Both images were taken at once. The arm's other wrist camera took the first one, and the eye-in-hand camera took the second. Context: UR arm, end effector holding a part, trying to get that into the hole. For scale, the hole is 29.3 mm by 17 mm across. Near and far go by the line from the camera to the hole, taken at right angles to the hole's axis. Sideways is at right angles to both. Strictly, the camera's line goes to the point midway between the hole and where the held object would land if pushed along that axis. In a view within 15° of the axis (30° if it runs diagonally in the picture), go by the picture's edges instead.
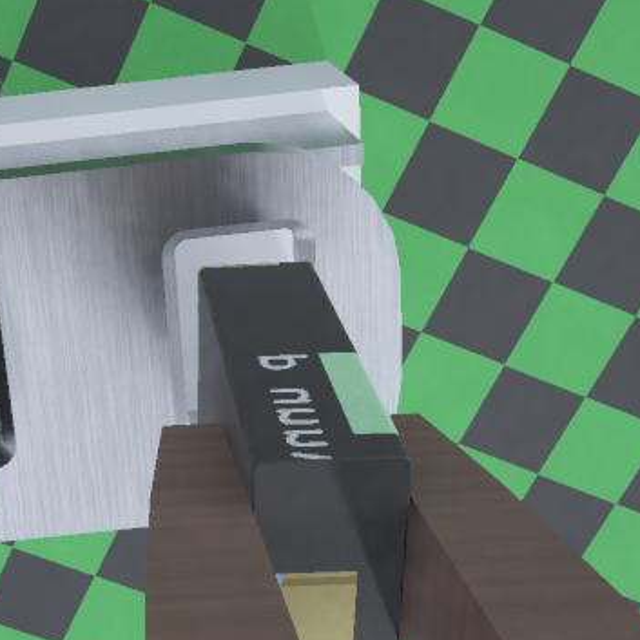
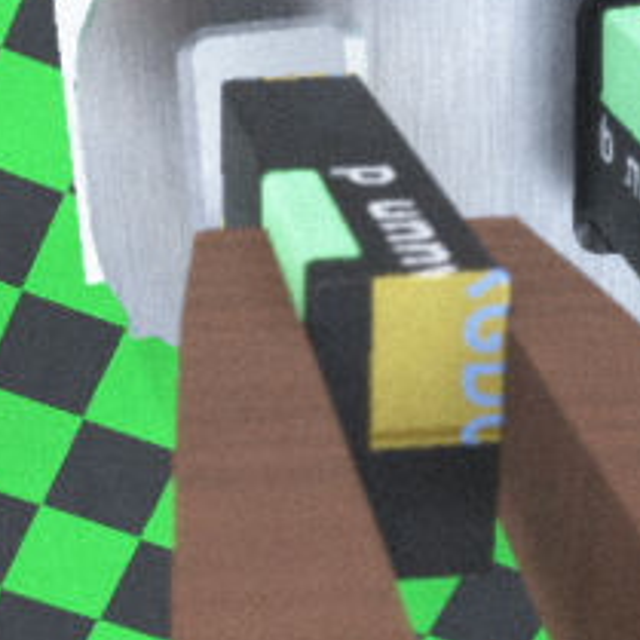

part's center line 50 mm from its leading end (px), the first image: (324, 571)
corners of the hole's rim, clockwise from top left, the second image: (193, 45), (347, 28), (357, 265), (212, 280)
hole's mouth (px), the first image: (243, 337)
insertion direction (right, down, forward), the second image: [-0.02, -0.37, 0.93]
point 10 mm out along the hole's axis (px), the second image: (291, 194)
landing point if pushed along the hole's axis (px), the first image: (243, 334)
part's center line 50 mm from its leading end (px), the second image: (403, 425)
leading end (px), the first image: (253, 357)
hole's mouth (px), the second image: (277, 158)
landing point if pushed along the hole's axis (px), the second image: (277, 162)

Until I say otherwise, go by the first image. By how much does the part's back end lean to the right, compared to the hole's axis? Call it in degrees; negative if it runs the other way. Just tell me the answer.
-2

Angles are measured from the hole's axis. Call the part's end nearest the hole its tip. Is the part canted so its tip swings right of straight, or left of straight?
Right
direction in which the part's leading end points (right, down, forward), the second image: [-0.04, -0.33, 0.94]

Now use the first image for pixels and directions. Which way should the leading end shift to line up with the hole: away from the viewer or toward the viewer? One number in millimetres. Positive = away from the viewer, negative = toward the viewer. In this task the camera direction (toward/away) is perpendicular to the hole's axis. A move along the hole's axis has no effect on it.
0.5
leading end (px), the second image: (289, 194)
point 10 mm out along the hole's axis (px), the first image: (255, 364)

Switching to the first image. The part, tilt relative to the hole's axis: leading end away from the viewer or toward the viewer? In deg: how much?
toward, 2°

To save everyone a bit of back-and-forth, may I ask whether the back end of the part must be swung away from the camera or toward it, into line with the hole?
Toward

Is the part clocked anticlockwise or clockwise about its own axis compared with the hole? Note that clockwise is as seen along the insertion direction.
clockwise

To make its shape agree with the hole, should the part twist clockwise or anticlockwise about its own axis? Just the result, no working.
anticlockwise
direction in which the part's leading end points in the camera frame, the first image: [0.01, -0.41, 0.91]
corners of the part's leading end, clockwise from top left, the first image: (197, 265), (313, 260), (305, 444), (197, 448)
